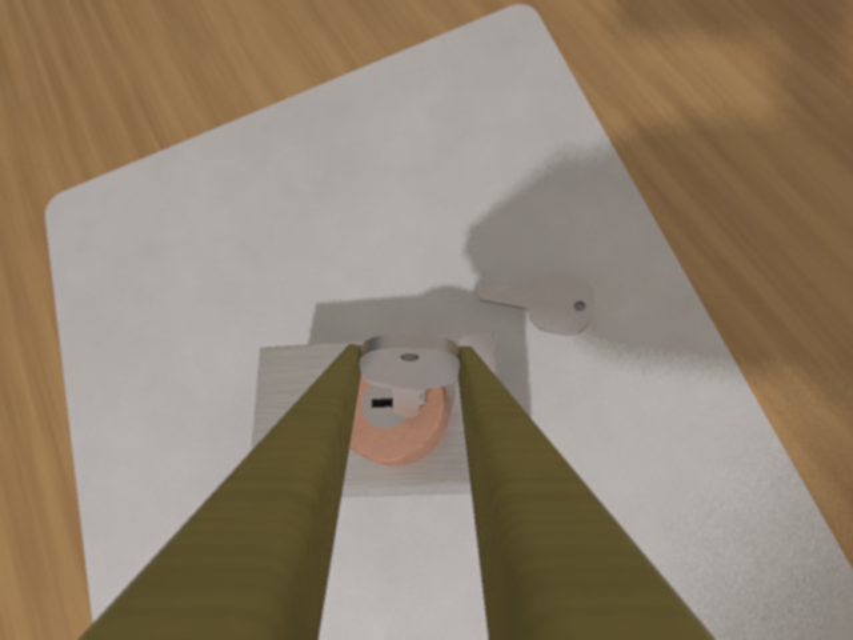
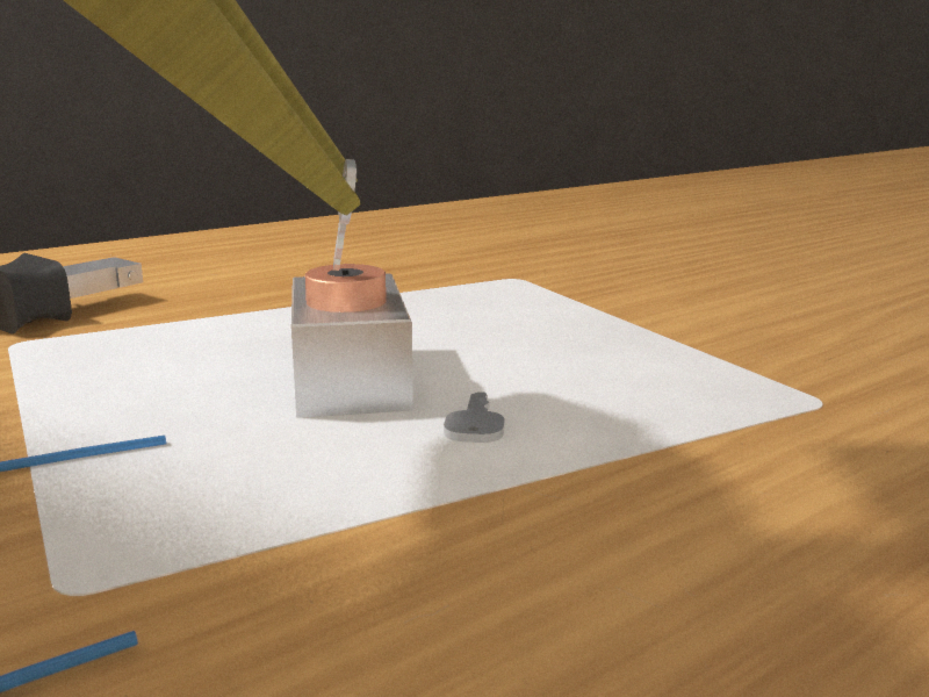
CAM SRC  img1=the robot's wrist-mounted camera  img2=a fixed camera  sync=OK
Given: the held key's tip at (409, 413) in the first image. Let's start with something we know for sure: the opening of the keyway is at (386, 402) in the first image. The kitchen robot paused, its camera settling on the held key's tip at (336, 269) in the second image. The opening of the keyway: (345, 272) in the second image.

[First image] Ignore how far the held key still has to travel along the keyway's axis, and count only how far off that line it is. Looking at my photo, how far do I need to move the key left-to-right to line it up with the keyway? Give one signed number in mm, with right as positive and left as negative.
-7 mm
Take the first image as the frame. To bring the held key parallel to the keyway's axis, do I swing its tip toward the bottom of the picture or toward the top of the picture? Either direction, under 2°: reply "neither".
up
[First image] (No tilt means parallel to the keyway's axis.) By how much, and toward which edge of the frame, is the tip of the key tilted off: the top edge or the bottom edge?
9° toward the bottom edge
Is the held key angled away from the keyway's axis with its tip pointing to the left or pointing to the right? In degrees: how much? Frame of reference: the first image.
left, 12°
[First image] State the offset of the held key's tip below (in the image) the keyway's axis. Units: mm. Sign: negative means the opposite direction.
+4
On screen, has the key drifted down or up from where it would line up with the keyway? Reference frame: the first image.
Down
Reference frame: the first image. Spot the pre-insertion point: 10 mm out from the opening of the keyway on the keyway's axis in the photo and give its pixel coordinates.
(376, 394)
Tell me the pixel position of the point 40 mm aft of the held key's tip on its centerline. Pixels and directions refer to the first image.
(409, 344)
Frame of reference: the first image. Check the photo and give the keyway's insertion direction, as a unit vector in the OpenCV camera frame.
[0.17, 0.33, 0.93]
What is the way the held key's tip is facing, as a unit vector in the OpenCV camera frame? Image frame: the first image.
[-0.04, 0.48, 0.88]
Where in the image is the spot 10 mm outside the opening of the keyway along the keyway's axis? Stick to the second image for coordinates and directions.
(344, 247)
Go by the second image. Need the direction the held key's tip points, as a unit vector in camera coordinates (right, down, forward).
[-0.20, 0.86, 0.47]
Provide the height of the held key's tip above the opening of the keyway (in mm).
3 mm
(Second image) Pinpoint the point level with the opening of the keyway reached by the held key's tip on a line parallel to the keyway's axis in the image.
(336, 277)
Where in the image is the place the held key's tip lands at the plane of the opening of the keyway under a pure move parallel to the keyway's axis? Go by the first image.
(411, 415)
